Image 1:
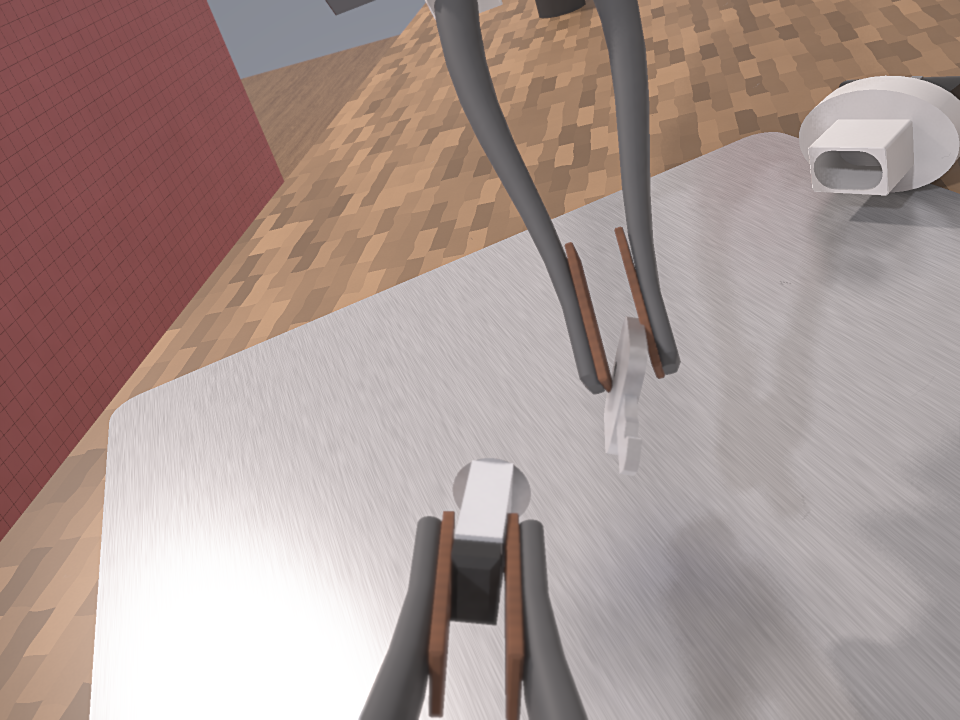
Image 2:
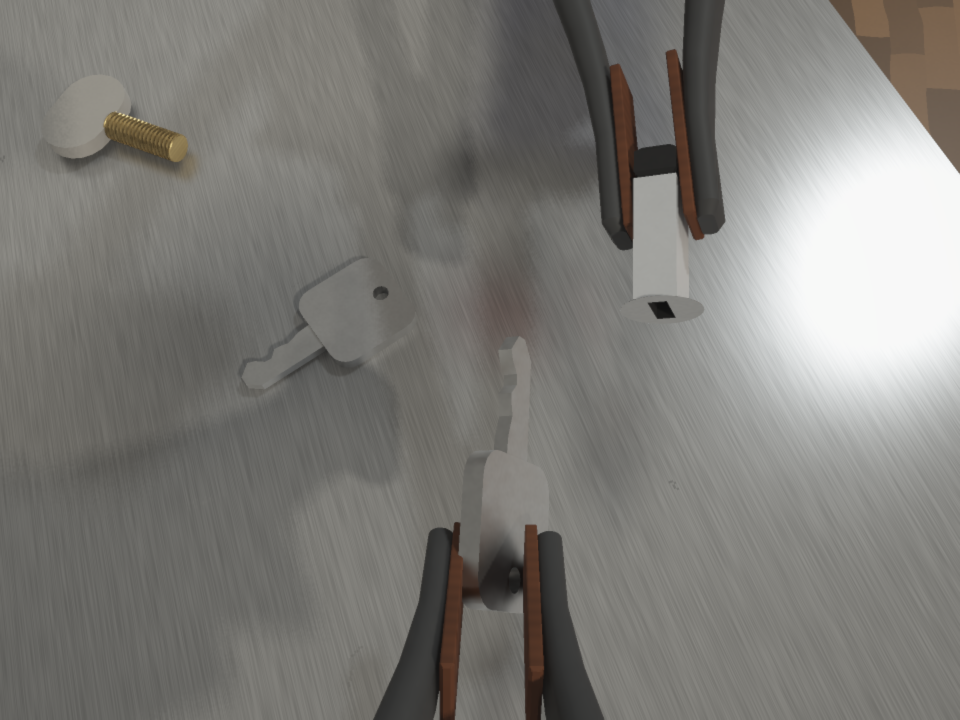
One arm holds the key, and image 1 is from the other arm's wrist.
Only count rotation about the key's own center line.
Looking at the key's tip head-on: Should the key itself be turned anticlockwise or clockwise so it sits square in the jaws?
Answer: anticlockwise
